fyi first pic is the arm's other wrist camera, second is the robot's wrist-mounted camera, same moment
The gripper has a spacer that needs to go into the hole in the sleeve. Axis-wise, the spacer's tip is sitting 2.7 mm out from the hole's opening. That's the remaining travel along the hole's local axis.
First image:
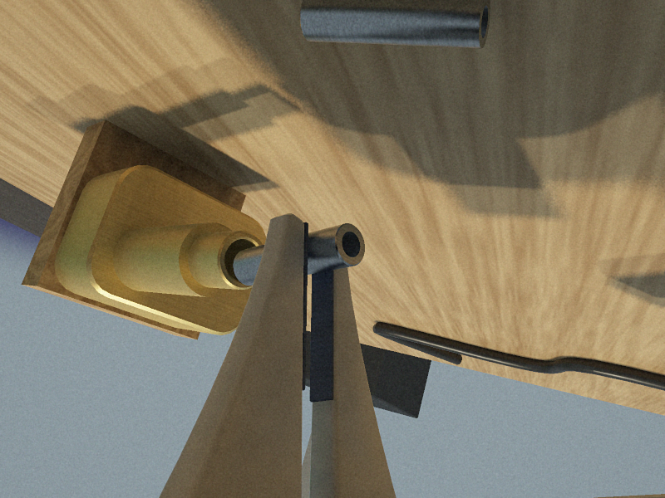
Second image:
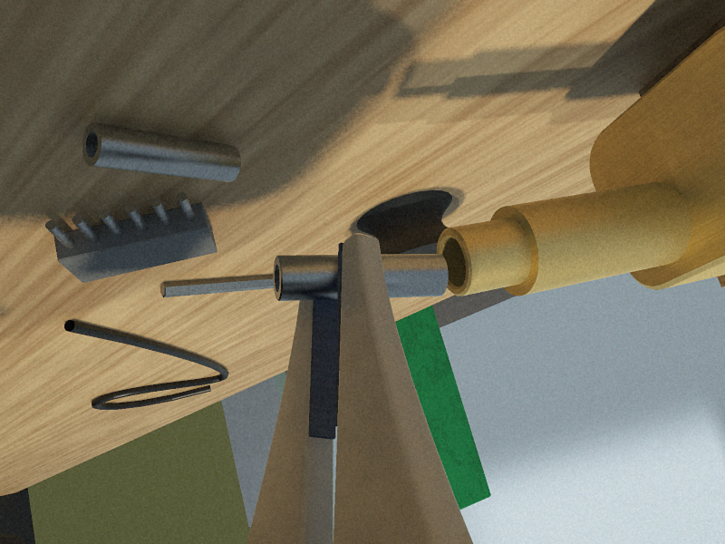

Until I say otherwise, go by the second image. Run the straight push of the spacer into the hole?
No. Swing the spacer's tail end 9.0° down in the image, pivoting on its tip. Move the spacer 1.6 mm up in the image. Then slide it straight in.
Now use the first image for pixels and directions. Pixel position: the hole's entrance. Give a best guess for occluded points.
(244, 260)
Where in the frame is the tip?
(248, 267)
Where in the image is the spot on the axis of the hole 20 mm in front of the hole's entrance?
(311, 260)
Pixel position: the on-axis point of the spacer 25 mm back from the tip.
(344, 245)
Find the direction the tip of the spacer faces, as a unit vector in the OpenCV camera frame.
[-0.71, 0.15, 0.69]
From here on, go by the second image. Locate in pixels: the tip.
(439, 275)
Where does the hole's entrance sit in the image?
(451, 262)
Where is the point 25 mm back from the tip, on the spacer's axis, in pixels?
(286, 278)
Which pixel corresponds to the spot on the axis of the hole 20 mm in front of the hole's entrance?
(337, 284)
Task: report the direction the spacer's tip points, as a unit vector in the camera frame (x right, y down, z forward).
[0.95, -0.02, 0.31]
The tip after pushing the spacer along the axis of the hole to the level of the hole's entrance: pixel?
(453, 272)
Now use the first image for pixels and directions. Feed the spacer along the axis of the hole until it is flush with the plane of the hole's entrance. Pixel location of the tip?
(240, 267)
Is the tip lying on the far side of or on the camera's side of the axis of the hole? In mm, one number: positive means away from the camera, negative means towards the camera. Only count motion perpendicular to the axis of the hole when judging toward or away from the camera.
-0.9
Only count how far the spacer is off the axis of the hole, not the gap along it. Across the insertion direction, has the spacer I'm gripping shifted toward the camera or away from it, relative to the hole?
It has shifted toward the camera.
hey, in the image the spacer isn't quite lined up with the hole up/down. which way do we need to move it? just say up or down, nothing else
up
